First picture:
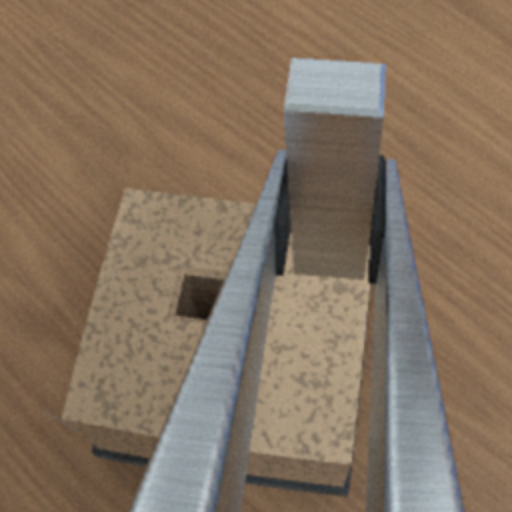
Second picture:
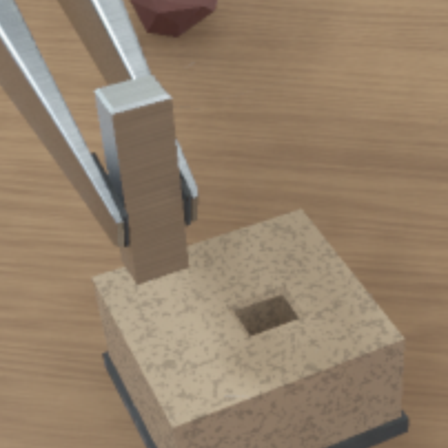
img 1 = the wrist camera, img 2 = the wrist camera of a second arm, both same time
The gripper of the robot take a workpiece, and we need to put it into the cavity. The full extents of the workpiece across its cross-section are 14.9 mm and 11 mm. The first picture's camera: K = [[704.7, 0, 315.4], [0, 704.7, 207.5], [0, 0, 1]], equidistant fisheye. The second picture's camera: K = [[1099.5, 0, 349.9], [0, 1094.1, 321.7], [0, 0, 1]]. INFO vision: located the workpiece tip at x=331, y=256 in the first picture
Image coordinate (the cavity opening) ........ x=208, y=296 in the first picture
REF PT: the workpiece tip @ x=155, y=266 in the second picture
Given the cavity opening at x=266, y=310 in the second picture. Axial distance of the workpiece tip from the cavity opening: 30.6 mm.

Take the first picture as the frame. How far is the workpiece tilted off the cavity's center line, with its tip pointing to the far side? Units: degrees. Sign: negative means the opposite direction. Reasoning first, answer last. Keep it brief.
Tip at x=331, y=256
50 mm back along its center line: x=335, y=104
If it were straight, that would be at x=342, y=108
The difference has a component of 4.7 px to the far side
At about 4.95 px/mm, that's 4.7 / 4.95 = 0.9 mm
Its top leans asin(0.9 / 50) = 1° that way, so its tip points to the near side
=> -1
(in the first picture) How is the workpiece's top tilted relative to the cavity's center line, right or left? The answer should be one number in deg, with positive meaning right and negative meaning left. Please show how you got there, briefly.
Tip at x=331, y=256
50 mm back along its center line: x=335, y=104
If it were straight, that would be at x=342, y=108
The difference has a component of 6.3 px left
At about 6.31 px/mm, that's 6.3 / 6.31 = 1.0 mm
Its top leans asin(1.0 / 50) = 1° that way, so its tip points right
=> -1
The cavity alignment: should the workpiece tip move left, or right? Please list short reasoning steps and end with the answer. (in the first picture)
Tip at x=331, y=256, cavity at x=208, y=296
Gap along the axis ≈ 30.6 mm
Pushed straight in, it lands at x=326, y=311
Its miss has a component of 116.1 px right
Scale that way ≈ 3.9 px/mm
Offset = 116.1 / 3.9 = 29.8 mm
=> left
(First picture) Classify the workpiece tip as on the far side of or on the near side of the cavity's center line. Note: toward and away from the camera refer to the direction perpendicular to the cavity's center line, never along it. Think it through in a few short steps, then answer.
The first picture: tip at x=331, y=256, cavity at x=208, y=296
The second picture: tip at x=155, y=266, cavity at x=266, y=310
Let g be the gap along the axis, d the offset away from the first picture's camera, and s the offset to the right in the first picture
s ≈ 29.8 mm
In the first picture it looks 1.0 mm out along the axis: 0.43 g + 0.89 d - 0.17 s = 1.0
In the second picture it looks 14.2 mm out along the axis: 0.72 g - 0.56 d - 0.41 s = 14.2
Solving: g = 30.5 mm, d = -7.9 mm
=> near side
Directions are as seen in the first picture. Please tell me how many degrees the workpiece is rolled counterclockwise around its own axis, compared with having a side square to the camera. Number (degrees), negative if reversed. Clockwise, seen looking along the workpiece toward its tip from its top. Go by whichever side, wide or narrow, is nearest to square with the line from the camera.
-3
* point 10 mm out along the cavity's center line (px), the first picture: x=203, y=279
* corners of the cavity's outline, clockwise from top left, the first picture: x=183, y=271, x=242, y=279, x=234, y=321, x=173, y=313
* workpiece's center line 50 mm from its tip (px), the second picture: x=135, y=109
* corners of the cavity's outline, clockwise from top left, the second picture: x=233, y=307, x=281, y=290, x=299, y=314, x=249, y=332
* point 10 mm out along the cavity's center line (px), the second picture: x=264, y=286
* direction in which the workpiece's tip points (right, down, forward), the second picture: [-0.03, 0.71, 0.70]
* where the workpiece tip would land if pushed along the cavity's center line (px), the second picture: x=168, y=345
